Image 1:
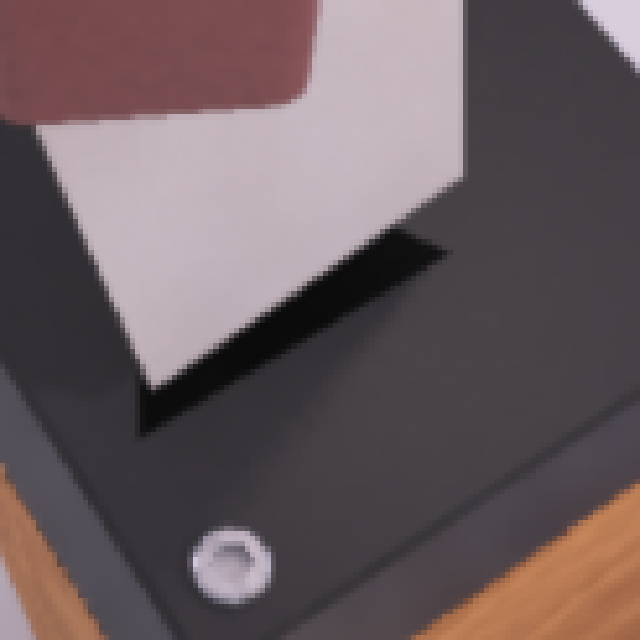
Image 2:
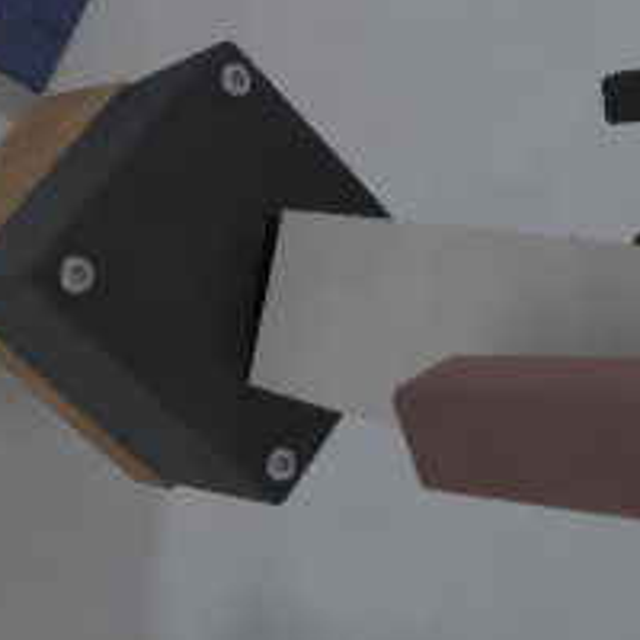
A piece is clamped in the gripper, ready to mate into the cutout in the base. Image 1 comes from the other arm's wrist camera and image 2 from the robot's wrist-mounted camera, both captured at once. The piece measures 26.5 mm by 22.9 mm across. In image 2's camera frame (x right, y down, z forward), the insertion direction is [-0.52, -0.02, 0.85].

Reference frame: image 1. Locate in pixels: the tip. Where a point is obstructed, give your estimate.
(251, 210)
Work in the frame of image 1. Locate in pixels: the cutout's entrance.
(242, 260)
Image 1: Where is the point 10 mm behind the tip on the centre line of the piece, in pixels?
(234, 140)
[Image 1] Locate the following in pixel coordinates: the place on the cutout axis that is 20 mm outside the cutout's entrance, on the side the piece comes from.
(254, 118)
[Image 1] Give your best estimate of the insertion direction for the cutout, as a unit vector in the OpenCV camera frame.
[-0.09, 0.49, 0.87]
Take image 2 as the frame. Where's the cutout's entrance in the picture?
(297, 305)
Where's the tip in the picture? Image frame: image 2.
(301, 304)
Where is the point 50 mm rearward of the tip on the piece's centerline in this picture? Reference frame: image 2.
(542, 353)
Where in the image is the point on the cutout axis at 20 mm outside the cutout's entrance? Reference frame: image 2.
(373, 300)
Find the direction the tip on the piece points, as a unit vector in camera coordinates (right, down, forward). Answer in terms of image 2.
[-0.56, -0.17, 0.81]
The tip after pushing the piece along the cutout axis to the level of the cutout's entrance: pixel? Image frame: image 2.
(287, 305)
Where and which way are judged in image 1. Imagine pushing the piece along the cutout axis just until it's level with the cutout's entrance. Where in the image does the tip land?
(248, 237)
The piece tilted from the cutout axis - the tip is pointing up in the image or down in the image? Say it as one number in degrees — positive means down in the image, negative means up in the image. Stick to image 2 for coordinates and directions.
-9
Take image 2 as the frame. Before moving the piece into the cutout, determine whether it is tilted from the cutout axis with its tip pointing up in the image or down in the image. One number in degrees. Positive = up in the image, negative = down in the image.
9
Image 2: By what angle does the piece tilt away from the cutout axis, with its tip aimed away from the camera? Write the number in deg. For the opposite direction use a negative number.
-2
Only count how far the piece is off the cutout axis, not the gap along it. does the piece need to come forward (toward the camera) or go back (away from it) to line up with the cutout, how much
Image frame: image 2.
back, 2 mm
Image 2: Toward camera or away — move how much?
2 mm away from the camera.
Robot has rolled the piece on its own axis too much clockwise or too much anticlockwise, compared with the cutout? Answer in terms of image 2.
anticlockwise
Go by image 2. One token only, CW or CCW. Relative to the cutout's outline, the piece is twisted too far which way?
CCW
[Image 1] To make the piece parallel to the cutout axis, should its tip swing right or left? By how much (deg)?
Left, 9°
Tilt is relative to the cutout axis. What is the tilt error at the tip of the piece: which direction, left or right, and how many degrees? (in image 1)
Right, 9°
